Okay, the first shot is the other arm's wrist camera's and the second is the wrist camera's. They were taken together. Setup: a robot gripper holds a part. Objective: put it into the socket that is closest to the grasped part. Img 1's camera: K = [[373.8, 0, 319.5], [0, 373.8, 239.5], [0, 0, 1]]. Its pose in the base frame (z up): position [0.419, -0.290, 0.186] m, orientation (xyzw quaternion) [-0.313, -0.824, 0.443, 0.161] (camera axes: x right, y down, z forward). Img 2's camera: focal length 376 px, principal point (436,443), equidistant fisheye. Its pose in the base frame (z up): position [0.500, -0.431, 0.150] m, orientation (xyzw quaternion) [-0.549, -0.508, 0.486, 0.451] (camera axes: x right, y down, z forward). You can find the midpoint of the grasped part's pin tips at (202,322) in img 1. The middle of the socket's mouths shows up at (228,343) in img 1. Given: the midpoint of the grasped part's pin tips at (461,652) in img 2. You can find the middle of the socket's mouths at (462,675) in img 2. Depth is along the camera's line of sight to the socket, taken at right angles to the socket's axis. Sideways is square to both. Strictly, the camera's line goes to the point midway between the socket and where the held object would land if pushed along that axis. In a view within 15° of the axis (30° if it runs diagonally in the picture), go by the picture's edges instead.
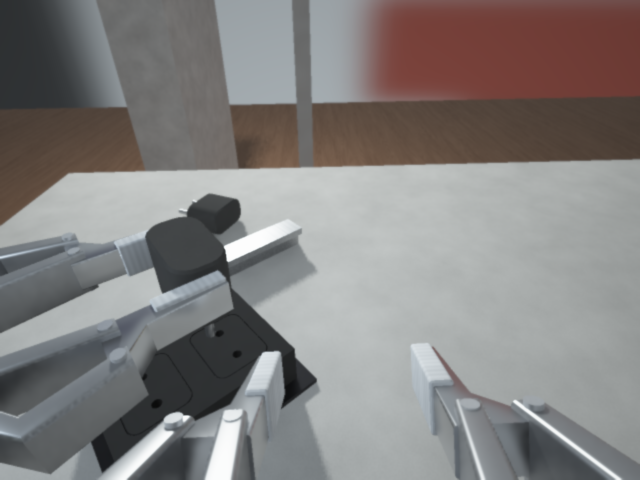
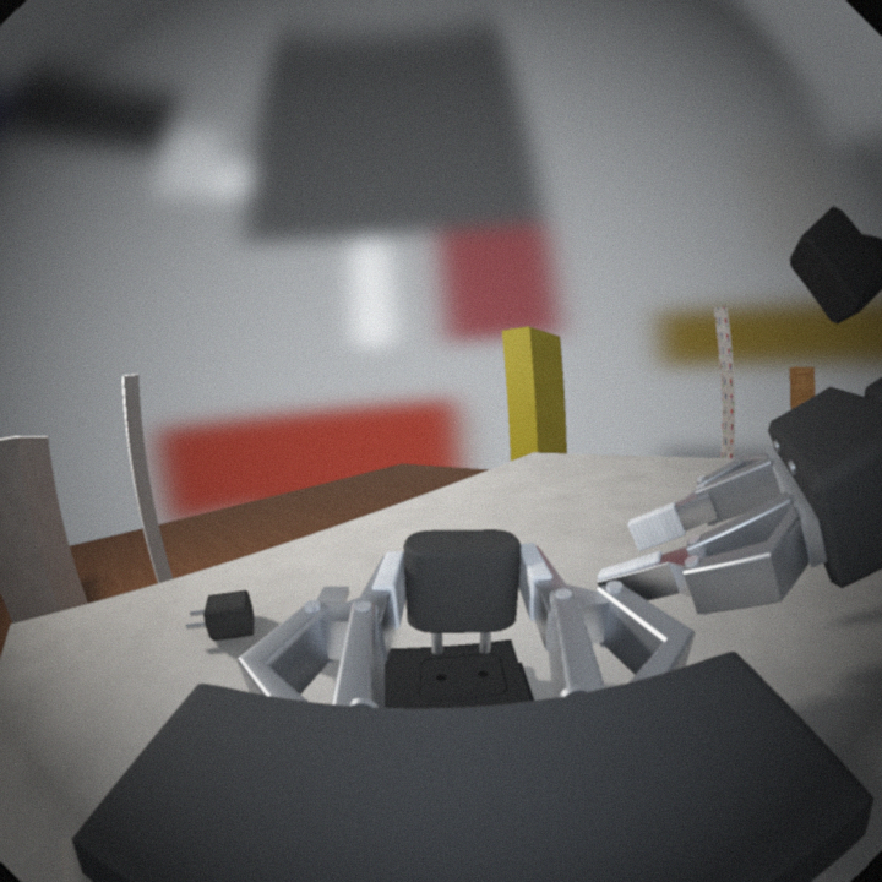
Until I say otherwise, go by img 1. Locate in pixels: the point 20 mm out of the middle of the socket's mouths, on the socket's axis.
(222,316)
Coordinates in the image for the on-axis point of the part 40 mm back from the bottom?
(188,259)
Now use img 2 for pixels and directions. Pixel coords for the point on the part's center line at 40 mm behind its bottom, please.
(462,564)
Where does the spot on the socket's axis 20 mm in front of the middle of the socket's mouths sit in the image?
(460,642)
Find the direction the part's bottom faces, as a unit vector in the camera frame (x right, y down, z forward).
[0.02, 0.99, 0.11]
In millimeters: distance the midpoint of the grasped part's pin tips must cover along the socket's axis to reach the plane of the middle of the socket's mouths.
23.0 mm
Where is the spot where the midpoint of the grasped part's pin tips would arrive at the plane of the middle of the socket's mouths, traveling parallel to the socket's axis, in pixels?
(463,690)
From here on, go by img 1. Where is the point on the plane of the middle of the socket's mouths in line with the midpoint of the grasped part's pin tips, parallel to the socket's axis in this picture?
(210,353)
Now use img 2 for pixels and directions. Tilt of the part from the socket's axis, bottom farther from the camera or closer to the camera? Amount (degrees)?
Closer, 0.6°
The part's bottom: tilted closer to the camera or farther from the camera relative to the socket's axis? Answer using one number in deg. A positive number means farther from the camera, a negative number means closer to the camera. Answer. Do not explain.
-0.6
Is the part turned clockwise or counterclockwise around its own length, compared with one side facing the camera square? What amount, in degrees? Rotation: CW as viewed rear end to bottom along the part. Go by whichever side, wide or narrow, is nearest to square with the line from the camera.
Counterclockwise, 1.7°
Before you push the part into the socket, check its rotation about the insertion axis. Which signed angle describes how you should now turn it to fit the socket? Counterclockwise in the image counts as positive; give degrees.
+2.8°
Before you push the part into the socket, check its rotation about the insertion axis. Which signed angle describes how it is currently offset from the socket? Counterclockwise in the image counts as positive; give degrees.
-2.8°
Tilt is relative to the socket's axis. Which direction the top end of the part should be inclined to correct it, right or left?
It should be inclined to the left.
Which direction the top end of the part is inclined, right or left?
It is inclined to the right.
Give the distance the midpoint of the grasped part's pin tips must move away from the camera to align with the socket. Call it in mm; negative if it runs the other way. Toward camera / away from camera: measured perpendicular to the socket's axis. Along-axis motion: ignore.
10.2
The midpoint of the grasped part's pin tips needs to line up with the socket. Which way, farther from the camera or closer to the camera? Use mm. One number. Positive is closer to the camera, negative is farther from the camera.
-10.2
